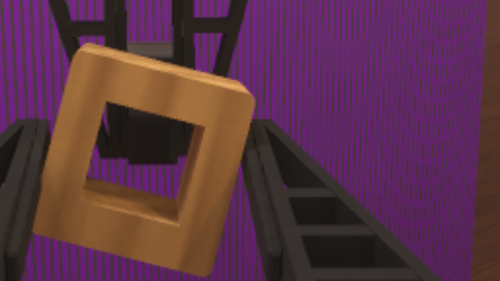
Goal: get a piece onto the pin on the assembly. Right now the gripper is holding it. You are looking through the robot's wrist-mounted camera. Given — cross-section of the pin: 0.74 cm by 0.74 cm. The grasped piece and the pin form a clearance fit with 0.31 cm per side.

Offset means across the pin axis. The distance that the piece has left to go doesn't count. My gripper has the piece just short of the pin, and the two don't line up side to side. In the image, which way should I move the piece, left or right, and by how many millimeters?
Right, 1.5 mm
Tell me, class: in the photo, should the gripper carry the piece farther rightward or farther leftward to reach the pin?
It should carry it farther rightward.
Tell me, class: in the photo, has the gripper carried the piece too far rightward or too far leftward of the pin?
It has carried it too far leftward.
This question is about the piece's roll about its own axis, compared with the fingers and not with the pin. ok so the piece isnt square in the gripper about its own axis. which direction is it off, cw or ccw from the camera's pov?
cw
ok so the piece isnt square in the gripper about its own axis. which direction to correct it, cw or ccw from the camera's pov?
ccw
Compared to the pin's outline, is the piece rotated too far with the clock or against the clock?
with
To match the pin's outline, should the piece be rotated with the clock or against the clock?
against
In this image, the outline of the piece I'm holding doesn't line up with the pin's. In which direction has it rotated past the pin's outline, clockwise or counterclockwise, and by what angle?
Clockwise, 14°.
